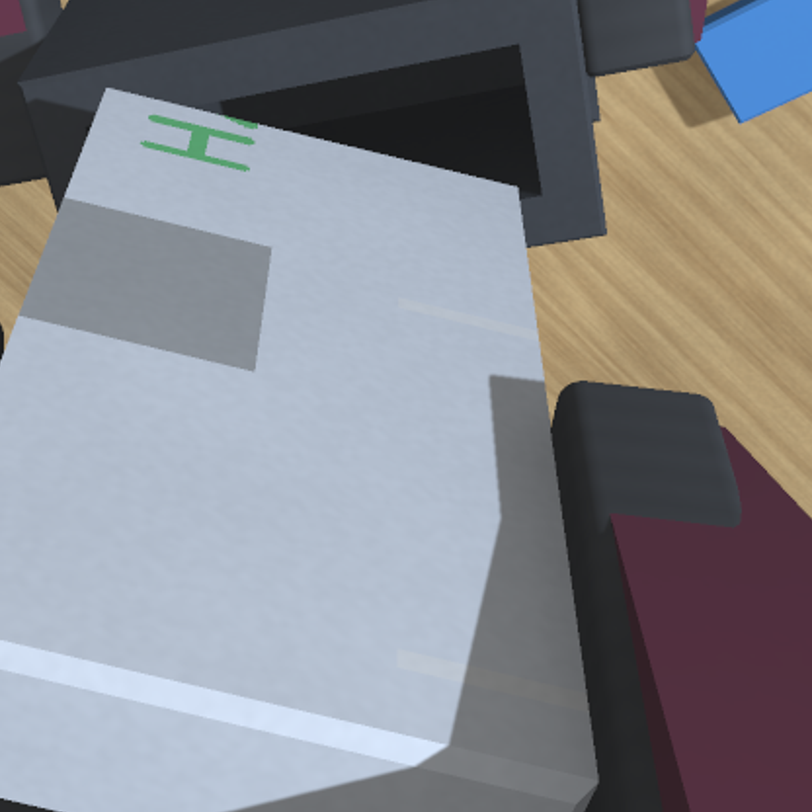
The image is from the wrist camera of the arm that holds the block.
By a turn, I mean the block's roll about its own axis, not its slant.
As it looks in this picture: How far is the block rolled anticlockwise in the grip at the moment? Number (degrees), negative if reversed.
-8

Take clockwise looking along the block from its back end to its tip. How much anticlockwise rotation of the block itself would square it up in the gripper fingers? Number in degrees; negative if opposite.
8

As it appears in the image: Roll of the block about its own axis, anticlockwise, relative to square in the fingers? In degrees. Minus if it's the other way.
-8

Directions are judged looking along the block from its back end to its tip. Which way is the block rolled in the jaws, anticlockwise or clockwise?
clockwise
